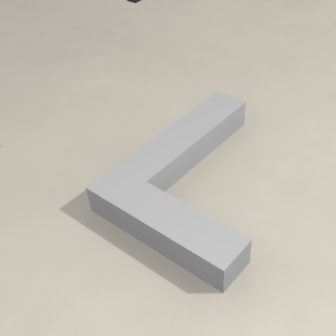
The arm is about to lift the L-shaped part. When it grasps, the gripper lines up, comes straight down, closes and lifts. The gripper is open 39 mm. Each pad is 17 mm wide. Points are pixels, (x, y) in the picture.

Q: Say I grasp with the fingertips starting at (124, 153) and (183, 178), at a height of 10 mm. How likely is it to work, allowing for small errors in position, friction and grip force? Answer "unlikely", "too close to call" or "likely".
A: likely
